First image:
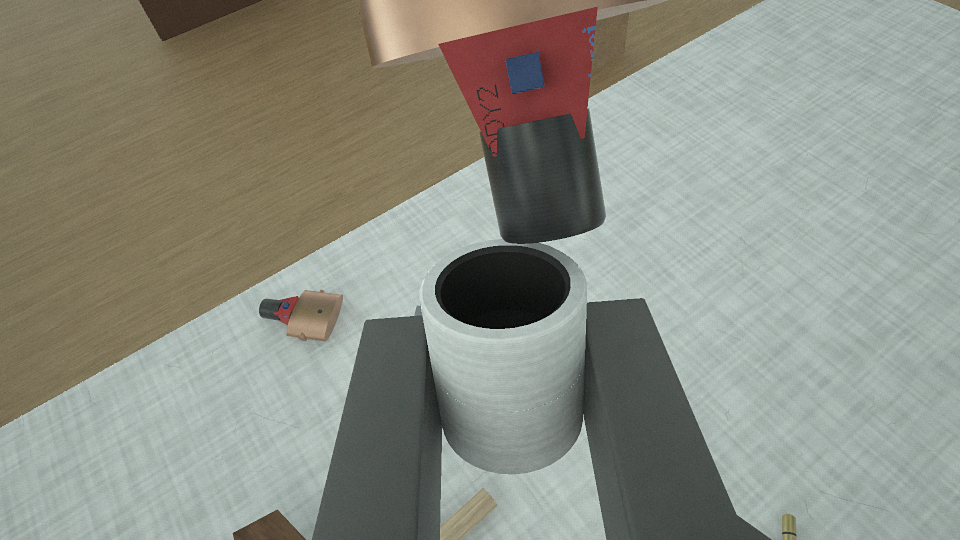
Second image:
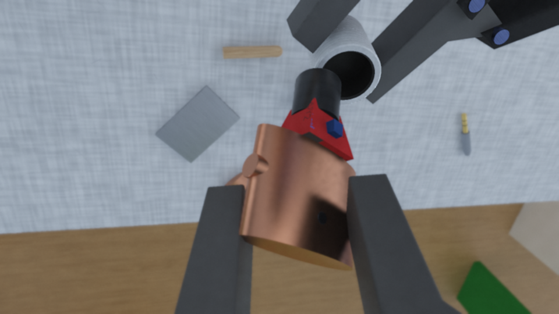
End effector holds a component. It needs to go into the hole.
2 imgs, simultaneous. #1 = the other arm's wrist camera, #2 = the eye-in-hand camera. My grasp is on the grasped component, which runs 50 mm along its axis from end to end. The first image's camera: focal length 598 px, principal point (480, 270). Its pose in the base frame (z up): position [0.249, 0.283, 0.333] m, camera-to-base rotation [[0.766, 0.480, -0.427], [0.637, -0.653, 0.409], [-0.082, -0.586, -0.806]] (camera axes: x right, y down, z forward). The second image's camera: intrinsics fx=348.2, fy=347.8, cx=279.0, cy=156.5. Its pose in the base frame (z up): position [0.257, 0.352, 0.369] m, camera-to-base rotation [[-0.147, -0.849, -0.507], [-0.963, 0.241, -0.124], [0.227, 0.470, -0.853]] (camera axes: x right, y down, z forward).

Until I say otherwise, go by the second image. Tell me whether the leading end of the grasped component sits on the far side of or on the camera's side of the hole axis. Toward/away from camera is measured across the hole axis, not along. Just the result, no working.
Camera's side
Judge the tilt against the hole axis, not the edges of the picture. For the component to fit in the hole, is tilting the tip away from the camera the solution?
Yes
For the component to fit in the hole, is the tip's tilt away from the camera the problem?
No
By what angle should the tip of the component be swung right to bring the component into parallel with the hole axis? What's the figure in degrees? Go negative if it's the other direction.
-15
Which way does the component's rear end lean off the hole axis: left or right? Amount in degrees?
15° left
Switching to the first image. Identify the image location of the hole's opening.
(502, 283)
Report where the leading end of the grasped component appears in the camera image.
(553, 229)
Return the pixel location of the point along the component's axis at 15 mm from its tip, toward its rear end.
(531, 108)
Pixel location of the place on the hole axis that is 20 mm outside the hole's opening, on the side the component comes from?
(490, 128)
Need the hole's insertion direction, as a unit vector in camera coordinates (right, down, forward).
[0.08, 0.80, 0.59]
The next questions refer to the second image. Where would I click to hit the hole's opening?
(347, 76)
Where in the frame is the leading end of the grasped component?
(318, 82)
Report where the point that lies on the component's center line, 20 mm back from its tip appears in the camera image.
(312, 141)
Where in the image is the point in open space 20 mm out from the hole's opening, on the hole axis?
(359, 115)
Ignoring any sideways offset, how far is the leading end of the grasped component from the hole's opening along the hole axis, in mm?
3.5 mm
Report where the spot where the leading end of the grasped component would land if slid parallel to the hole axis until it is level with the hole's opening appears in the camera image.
(317, 76)
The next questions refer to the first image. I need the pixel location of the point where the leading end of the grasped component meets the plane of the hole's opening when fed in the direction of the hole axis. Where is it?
(553, 252)
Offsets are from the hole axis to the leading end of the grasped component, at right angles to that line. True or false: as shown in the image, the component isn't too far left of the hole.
True
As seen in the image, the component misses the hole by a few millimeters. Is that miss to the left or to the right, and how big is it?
To the right, 6.6 mm
